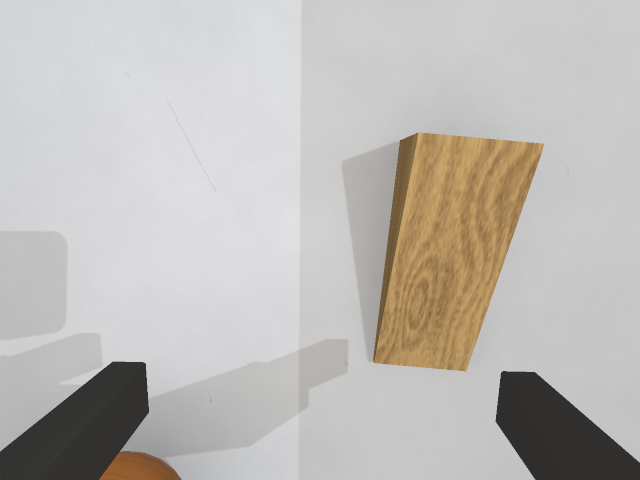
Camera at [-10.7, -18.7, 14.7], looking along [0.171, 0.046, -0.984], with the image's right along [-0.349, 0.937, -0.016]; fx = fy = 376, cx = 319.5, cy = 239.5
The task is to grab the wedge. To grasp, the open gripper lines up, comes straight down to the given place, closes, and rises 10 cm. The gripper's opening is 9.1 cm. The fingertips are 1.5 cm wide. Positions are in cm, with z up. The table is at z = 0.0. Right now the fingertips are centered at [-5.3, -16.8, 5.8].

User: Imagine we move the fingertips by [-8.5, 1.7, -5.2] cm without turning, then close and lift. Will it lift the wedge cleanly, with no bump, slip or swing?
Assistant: No
